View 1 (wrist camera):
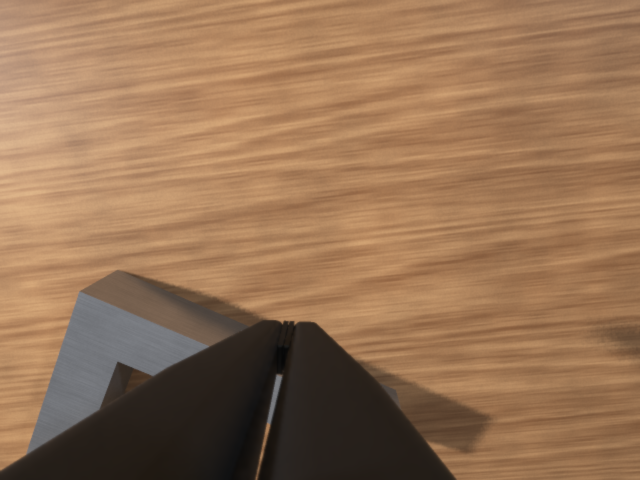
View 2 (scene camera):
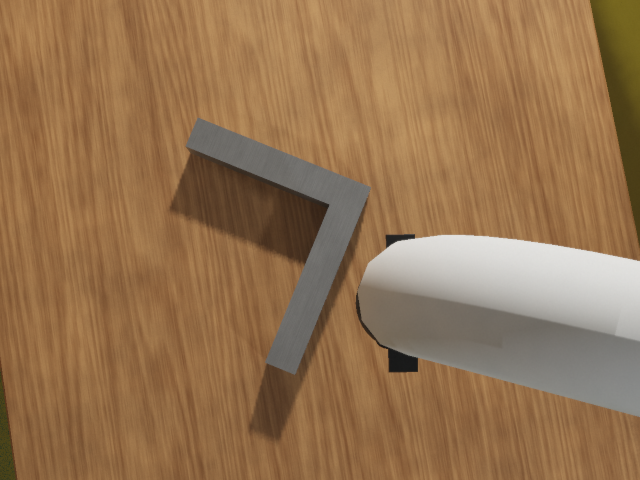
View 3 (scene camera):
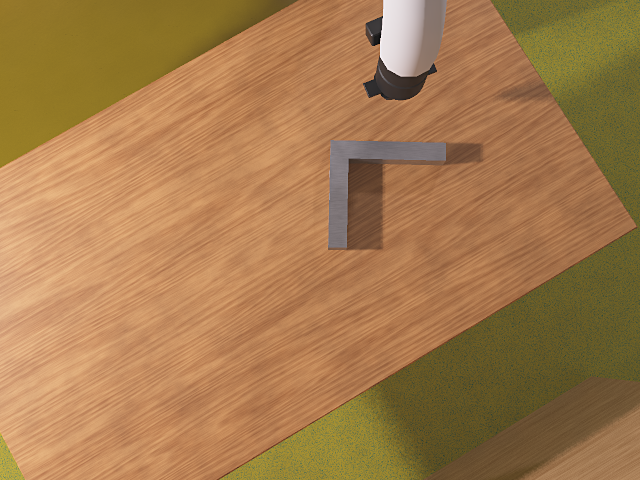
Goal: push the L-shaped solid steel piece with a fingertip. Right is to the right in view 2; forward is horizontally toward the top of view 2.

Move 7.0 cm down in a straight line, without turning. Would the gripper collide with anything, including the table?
No.
